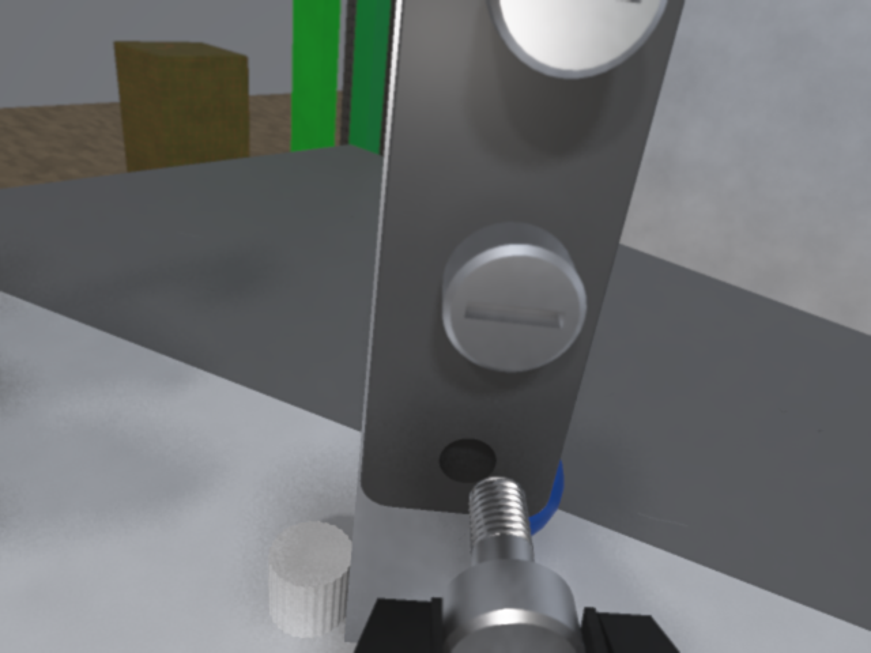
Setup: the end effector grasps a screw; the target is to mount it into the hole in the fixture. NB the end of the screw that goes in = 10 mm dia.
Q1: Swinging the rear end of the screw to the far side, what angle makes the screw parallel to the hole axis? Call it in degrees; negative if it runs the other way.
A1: 3

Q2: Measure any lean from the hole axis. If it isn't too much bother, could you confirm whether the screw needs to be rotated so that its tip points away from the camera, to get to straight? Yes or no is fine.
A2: No

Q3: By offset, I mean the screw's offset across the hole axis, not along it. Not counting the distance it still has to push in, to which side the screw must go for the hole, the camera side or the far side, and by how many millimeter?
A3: To the camera side, 2.8 mm.

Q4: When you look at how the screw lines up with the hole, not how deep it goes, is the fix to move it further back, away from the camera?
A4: No

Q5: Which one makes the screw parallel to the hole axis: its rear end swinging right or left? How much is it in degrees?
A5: right, 1°

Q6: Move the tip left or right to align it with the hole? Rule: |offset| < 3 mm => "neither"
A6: left
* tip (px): [496, 497]
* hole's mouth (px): [467, 461]
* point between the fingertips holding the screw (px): [508, 637]
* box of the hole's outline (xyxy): [439, 438, 496, 483]
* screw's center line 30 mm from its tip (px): [511, 648]
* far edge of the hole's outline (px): [469, 482]
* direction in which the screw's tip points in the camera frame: [0.03, -0.43, 0.90]
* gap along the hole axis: 6.7 mm
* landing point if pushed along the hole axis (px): [494, 471]
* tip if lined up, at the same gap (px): [469, 486]
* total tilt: 3°
